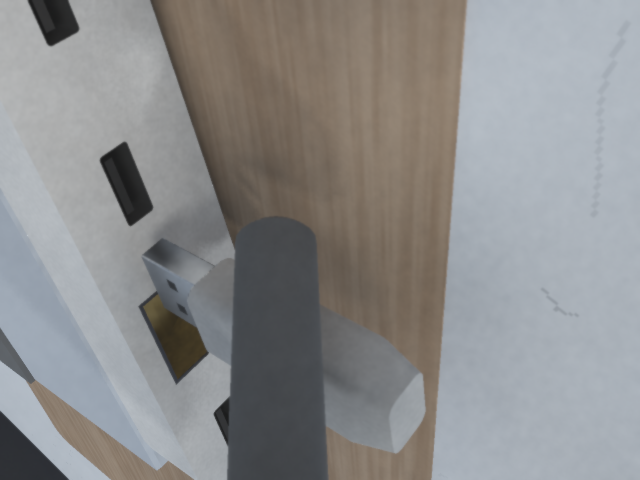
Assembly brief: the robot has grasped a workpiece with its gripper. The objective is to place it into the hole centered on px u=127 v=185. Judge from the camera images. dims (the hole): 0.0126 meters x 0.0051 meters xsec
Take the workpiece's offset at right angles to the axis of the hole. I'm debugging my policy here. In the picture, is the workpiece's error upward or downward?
Downward

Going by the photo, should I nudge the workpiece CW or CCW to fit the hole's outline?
Nudge it 2.2° CW.

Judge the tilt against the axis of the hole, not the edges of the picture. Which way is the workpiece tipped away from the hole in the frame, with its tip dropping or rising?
rising

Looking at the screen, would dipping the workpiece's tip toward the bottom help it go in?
Yes

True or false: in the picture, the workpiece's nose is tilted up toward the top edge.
True

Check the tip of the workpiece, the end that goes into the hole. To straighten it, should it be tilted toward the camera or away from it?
Away from it

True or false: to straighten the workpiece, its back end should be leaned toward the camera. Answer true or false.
true

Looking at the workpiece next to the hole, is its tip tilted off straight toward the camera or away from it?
Its tip is tilted off toward the camera.

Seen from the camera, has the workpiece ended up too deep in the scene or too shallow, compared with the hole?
Too deep

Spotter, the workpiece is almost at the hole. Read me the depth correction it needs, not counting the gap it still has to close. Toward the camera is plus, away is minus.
+10 mm
